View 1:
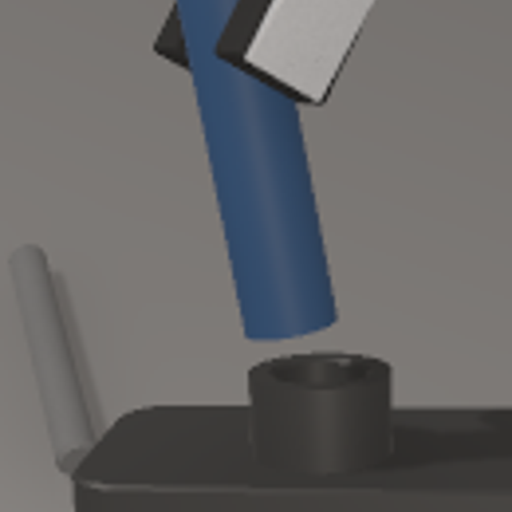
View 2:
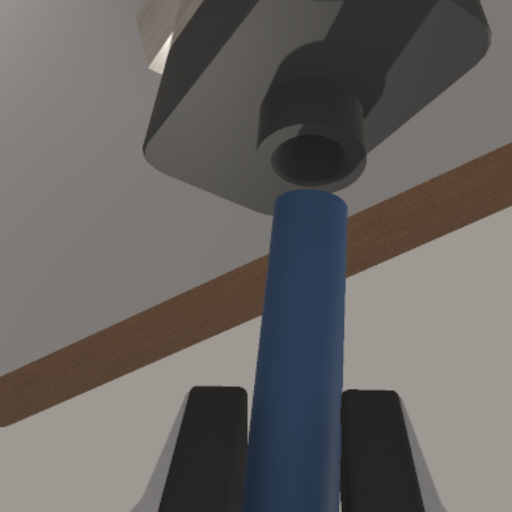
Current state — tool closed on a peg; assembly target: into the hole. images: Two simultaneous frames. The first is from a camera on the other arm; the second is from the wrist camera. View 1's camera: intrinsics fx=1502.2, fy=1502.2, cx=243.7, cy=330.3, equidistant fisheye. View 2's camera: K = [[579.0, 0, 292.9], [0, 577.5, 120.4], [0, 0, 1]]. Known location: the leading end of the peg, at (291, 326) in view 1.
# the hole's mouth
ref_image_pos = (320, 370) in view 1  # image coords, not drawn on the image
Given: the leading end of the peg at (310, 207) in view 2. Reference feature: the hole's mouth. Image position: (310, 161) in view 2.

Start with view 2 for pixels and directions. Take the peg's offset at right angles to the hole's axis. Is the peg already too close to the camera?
No
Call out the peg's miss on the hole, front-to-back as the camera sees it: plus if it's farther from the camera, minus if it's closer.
+4.8 mm
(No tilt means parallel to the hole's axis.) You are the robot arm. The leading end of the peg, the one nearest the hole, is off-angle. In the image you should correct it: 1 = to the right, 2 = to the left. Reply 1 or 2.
2
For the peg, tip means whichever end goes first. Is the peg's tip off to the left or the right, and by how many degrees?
The right, 3.6°
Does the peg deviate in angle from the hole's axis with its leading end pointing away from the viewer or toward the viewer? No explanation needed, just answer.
toward
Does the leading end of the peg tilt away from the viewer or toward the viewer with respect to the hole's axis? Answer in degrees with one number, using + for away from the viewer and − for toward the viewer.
-8.2
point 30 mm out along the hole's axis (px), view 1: (314, 177)
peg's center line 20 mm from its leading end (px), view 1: (266, 198)
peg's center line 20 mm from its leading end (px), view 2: (303, 308)
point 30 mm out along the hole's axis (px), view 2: (310, 301)
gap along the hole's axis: 7.7 mm
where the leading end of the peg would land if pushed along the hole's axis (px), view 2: (310, 176)
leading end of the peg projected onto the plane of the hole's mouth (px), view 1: (292, 375)
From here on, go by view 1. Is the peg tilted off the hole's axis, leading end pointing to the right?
yes
